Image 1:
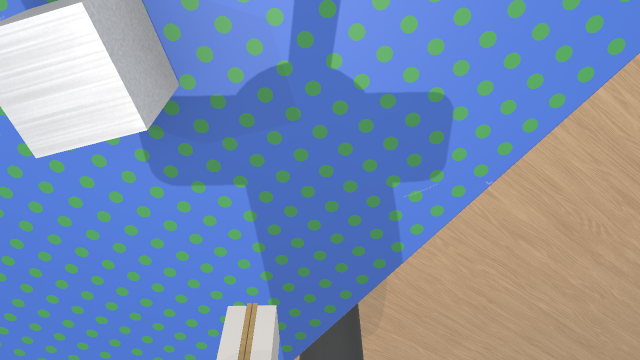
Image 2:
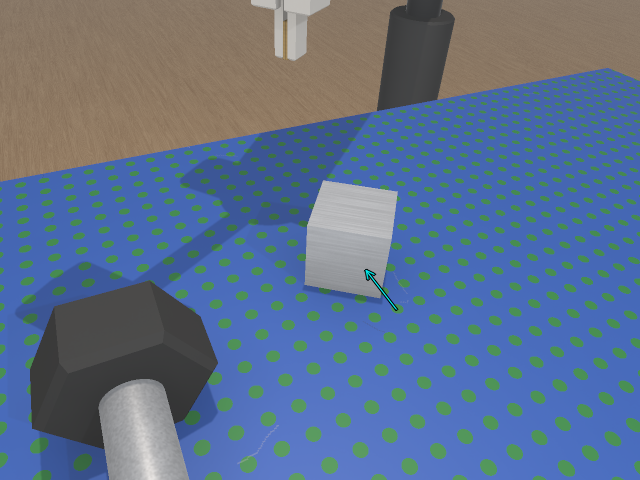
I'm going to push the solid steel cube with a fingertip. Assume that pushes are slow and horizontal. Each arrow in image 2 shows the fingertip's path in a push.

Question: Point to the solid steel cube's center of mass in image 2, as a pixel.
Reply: (351, 238)
